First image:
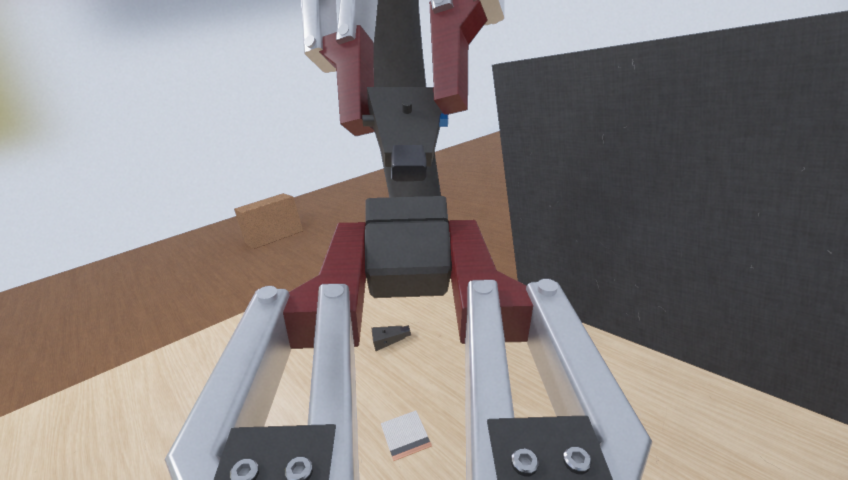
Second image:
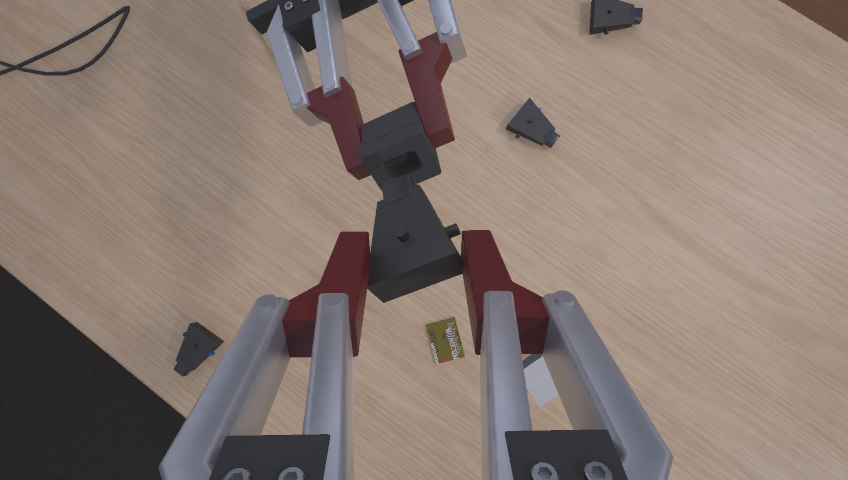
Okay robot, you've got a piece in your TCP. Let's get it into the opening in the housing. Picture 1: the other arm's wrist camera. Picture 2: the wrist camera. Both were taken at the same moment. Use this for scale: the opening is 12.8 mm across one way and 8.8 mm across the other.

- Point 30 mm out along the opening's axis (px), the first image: (403, 138)
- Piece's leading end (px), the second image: (399, 184)
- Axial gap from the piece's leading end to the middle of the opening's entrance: 14 mm
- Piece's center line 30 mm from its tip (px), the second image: (413, 256)
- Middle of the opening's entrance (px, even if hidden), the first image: (406, 214)

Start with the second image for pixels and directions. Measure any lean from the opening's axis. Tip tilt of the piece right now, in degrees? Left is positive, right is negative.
+3°
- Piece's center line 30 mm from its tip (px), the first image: (406, 114)
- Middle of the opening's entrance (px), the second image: (402, 166)
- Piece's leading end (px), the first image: (408, 173)

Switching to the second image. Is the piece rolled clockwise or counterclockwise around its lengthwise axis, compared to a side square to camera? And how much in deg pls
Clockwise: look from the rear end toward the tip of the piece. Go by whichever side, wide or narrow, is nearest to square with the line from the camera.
Counterclockwise, 17°
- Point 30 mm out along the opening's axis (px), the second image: (410, 220)
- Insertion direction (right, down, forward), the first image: [0.05, 0.88, -0.47]

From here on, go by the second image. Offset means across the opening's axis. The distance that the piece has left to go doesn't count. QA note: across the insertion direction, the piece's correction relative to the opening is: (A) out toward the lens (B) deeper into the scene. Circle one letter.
B
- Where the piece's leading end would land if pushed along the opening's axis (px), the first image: (410, 209)

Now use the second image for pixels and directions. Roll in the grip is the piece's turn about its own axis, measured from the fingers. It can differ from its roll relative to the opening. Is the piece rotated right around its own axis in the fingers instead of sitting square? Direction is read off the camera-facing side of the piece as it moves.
No
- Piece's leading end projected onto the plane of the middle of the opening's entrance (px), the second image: (396, 161)

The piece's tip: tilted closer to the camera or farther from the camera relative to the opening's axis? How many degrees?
Closer, 9°

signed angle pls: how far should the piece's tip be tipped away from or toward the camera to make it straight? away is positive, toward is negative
+9°
